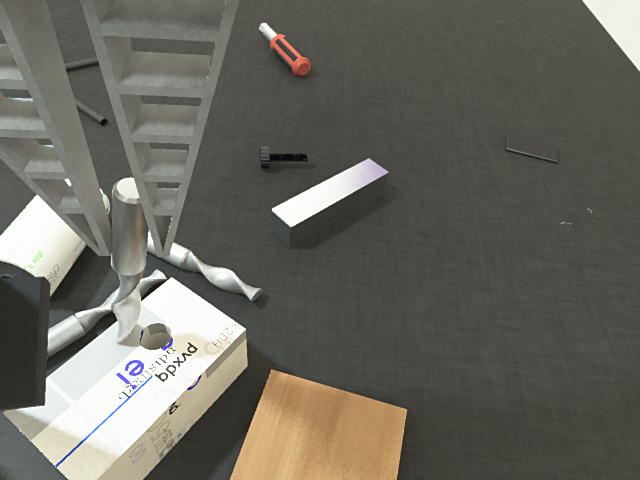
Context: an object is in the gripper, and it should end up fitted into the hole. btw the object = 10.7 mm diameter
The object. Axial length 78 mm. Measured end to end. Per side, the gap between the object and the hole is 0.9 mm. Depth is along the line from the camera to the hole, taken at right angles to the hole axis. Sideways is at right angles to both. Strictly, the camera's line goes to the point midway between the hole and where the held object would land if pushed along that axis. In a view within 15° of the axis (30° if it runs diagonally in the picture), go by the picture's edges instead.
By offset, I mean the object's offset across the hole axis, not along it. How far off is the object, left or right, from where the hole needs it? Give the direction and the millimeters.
10.3 mm left
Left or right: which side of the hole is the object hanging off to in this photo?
left
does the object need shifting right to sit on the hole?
yes
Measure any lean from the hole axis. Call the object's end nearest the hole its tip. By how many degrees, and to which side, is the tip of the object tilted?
12° to the left
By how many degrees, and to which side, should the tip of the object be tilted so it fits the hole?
12° to the right
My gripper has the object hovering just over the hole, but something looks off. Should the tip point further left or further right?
Further right.
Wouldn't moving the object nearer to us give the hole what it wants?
Yes
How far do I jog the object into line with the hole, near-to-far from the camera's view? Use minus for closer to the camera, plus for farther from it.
-6.6 mm
